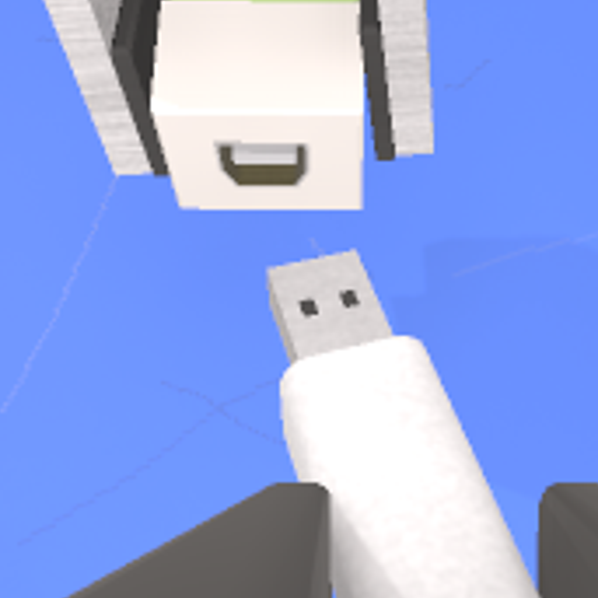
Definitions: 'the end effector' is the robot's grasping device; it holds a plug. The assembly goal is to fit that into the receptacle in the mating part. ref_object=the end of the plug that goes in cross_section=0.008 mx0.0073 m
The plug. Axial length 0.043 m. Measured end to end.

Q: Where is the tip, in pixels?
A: [311, 286]
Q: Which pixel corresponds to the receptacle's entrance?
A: [264, 165]
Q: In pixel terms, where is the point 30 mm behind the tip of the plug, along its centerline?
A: [425, 578]
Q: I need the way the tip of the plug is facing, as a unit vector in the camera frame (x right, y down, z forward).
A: [-0.29, -0.69, 0.66]
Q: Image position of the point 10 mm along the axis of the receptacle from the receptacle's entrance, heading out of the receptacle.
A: [259, 253]
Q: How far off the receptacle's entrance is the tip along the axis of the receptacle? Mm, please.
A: 17 mm
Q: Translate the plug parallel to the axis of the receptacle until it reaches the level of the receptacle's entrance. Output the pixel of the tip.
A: [316, 125]
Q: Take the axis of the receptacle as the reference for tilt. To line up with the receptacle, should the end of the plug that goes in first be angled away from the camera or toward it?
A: toward
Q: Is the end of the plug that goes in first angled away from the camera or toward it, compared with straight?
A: away
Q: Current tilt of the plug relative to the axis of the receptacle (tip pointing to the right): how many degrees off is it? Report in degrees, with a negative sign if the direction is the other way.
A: -16.1
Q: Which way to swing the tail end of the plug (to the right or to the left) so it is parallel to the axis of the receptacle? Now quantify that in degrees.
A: left, 16.1°
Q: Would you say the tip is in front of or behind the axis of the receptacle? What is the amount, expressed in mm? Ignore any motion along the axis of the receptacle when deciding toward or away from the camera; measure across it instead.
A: in front, 8 mm
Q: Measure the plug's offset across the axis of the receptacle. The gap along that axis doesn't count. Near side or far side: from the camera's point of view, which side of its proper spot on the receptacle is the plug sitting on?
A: Near side
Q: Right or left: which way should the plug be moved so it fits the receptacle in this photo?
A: left
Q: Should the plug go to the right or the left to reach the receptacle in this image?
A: The left
